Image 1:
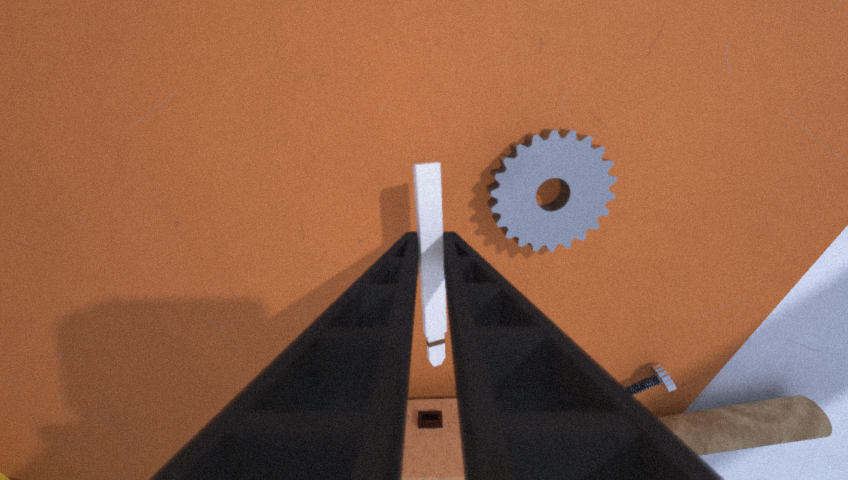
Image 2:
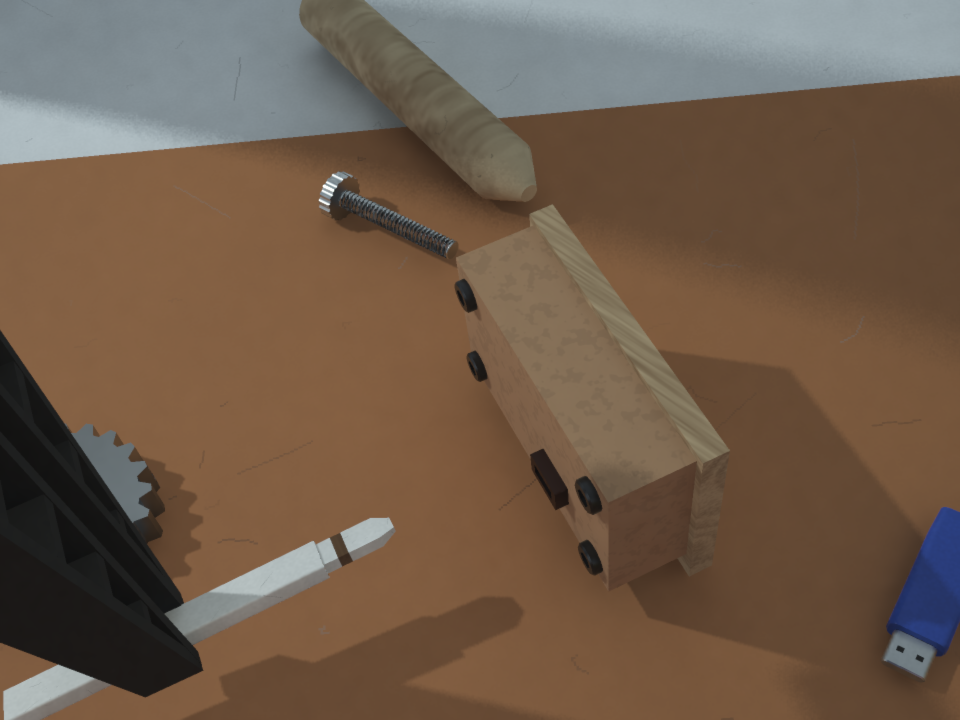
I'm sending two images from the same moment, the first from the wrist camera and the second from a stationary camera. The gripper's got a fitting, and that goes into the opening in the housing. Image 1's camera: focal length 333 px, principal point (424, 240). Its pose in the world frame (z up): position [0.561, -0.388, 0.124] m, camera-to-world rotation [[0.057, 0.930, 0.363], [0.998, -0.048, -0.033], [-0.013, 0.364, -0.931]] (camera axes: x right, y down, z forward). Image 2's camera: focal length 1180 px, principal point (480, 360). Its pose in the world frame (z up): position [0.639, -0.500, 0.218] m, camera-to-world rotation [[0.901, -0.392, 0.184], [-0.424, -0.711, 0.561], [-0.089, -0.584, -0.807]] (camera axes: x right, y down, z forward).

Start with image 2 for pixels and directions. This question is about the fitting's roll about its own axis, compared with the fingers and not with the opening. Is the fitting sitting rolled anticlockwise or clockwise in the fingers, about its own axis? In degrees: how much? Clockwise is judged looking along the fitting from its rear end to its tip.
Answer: Anticlockwise, 21°

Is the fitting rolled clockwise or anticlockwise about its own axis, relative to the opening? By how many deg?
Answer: Anticlockwise, 21°

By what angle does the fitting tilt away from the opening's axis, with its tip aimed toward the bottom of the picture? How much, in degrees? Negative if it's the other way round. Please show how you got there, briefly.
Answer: Tip at (392, 524)
50 mm back along its center line: (145, 645)
If it were straight, that would be at (140, 639)
The difference has a component of 7.1 px toward the bottom of the picture
At about 5.51 px/mm, that's 7.1 / 5.51 = 1.3 mm
Its rear end leans asin(1.3 / 50) = 1° that way, so its tip points toward the top of the picture
Answer: -1

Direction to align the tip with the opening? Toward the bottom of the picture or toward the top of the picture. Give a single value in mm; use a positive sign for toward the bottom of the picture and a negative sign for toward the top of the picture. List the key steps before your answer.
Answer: Tip at (392, 524), opening at (542, 482)
Gap along the axis ≈ 29.7 mm
Pushed straight in, it lands at (532, 460)
Its miss has a component of 24.1 px toward the top of the picture
Scale that way ≈ 5.2 px/mm
Offset = 24.1 / 5.2 = 4.6 mm
Answer: +4.6

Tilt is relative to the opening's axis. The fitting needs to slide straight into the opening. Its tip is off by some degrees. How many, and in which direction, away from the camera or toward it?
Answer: 3 degrees, toward the camera.

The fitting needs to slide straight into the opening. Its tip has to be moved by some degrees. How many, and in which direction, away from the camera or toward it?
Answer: 3 degrees, away from the camera.
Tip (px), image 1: (436, 364)
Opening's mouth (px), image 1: (429, 416)
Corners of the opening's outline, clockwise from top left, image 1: (421, 414), (438, 413), (438, 419), (421, 420)
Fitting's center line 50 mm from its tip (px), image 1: (430, 242)
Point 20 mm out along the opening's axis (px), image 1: (427, 380)
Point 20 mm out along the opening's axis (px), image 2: (449, 525)
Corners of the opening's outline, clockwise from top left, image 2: (534, 464), (550, 492), (551, 500), (535, 472)
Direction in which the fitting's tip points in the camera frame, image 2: [0.90, -0.42, 0.14]
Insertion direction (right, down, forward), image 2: [0.90, -0.39, 0.18]
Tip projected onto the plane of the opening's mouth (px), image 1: (439, 420)

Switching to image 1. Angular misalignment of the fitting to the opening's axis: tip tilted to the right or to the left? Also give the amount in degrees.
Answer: 0°

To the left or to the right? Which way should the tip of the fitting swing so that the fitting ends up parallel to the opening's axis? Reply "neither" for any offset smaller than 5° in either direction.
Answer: neither
